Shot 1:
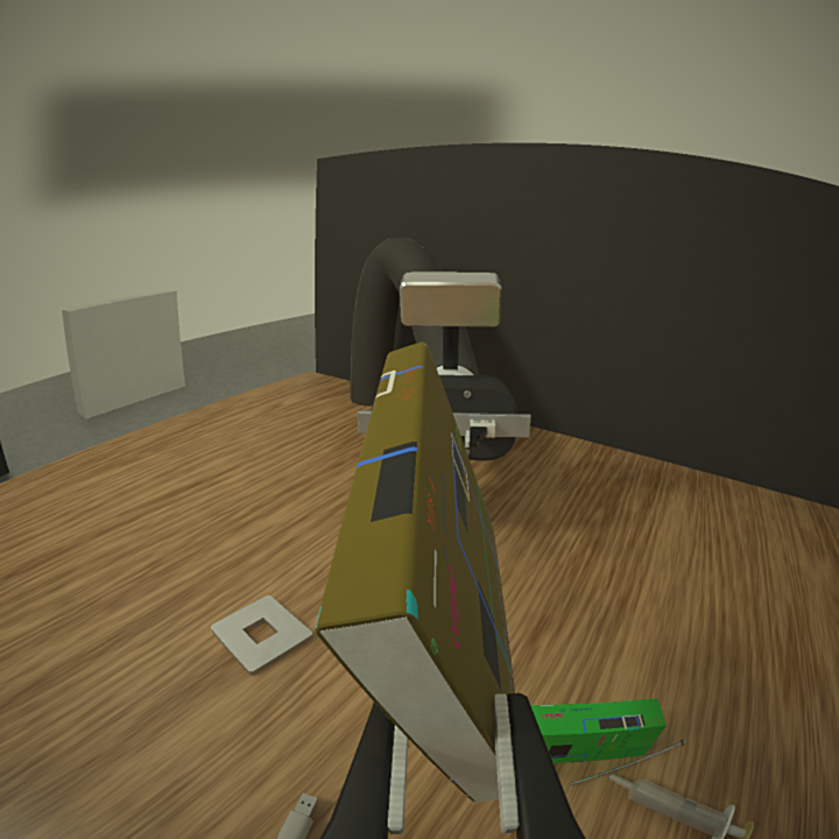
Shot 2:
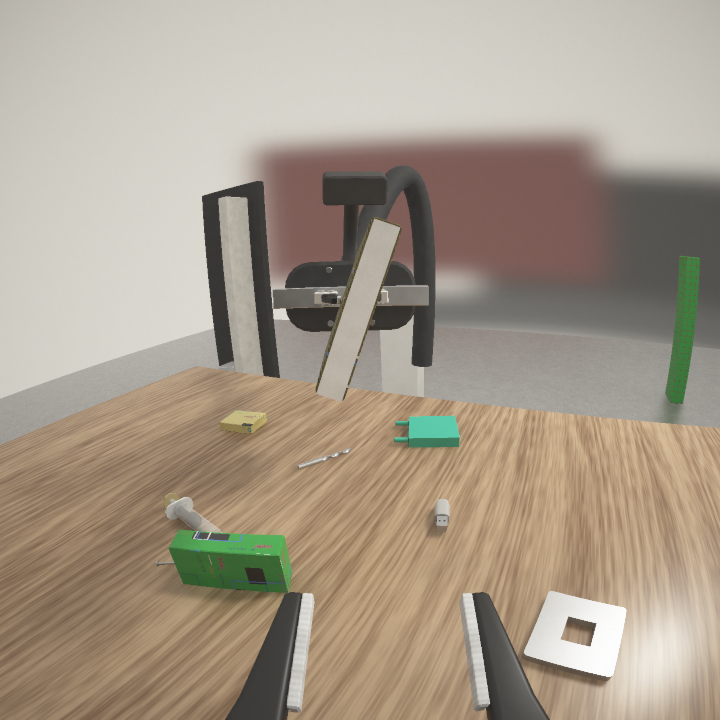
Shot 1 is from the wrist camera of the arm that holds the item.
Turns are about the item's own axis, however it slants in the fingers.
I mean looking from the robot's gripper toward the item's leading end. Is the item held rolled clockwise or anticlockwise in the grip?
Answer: Anticlockwise

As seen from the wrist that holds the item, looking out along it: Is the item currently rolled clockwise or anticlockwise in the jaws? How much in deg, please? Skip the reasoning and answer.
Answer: Anticlockwise, 19.6°

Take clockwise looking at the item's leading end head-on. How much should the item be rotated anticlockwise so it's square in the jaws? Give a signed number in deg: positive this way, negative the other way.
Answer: 19.6
